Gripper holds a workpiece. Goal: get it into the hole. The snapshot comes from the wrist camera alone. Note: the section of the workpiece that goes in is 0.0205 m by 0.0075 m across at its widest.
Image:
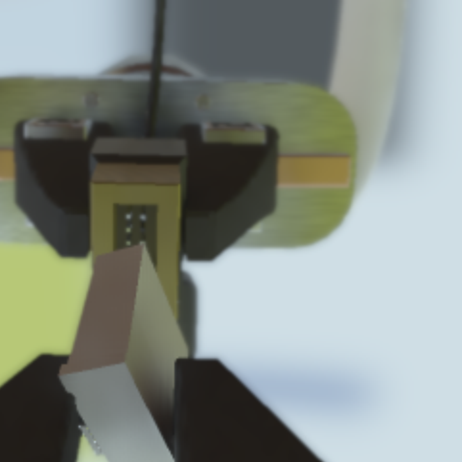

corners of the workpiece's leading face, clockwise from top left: (96, 254), (144, 242), (187, 347), (143, 357)
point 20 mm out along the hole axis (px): (129, 310)
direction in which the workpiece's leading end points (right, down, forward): [0.03, -0.28, 0.96]
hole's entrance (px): (134, 259)
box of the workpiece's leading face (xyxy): [96, 242, 187, 357]

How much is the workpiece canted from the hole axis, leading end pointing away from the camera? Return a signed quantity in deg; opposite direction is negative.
-8
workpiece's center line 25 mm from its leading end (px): (128, 415)
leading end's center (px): (143, 303)

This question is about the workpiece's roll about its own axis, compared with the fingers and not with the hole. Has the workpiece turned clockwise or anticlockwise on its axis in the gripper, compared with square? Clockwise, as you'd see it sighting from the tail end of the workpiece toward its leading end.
anticlockwise
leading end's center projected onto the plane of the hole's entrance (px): (146, 259)
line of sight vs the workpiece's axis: 35°

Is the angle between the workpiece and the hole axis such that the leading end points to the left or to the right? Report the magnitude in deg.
right, 2°

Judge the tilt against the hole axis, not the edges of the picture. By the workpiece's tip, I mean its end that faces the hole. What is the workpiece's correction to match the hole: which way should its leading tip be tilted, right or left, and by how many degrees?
Left, 2 degrees

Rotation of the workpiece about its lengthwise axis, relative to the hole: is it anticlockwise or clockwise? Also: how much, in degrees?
anticlockwise, 20°

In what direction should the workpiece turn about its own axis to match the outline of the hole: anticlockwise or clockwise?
clockwise
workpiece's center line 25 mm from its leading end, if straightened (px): (138, 393)
